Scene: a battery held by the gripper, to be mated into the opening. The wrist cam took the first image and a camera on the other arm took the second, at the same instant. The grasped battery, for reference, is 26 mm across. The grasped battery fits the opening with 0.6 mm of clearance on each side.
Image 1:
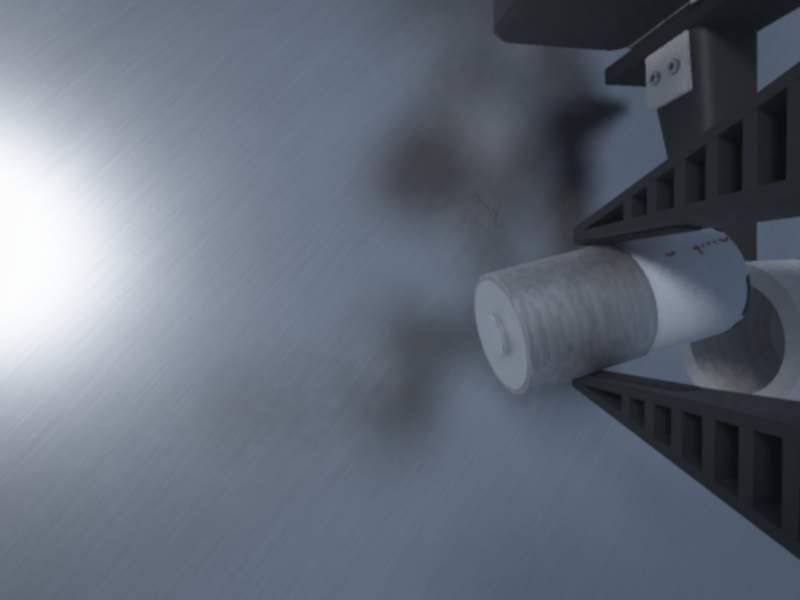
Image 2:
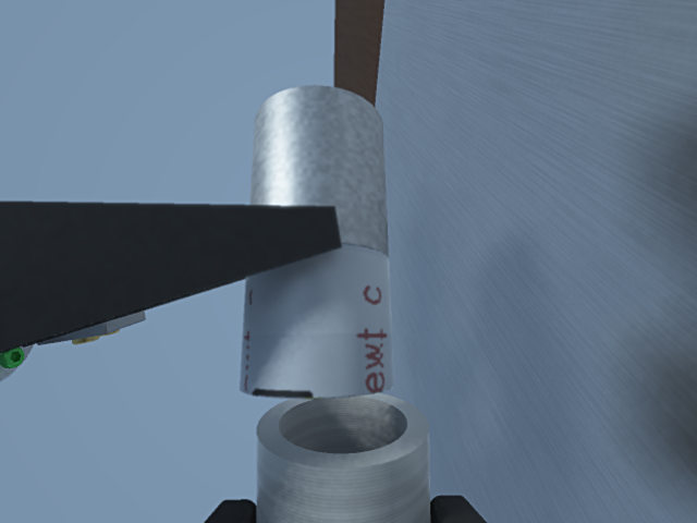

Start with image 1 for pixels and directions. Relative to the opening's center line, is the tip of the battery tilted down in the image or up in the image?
Up
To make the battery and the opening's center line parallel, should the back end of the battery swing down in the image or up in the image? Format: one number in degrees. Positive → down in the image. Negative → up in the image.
-11.3
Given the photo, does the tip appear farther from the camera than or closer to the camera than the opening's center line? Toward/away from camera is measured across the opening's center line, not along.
Closer
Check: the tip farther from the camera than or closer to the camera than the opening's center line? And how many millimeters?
5.1 mm closer
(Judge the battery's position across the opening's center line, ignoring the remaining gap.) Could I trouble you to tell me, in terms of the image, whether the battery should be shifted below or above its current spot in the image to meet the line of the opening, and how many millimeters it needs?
Below, 14.3 mm
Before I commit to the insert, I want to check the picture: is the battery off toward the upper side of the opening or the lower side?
It's off toward the upper side in the picture.
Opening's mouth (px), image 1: [731, 337]
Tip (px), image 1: [700, 277]
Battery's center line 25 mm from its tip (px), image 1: [603, 305]
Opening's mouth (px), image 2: [343, 419]
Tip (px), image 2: [318, 387]
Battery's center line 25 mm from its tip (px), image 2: [319, 247]
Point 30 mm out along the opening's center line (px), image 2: [342, 279]
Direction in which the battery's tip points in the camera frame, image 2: [0.01, 0.97, -0.23]
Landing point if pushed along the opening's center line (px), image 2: [318, 457]
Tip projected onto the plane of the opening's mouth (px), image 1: [744, 275]
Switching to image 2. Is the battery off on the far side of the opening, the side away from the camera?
No
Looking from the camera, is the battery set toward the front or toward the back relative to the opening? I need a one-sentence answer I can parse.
It is set toward the front.
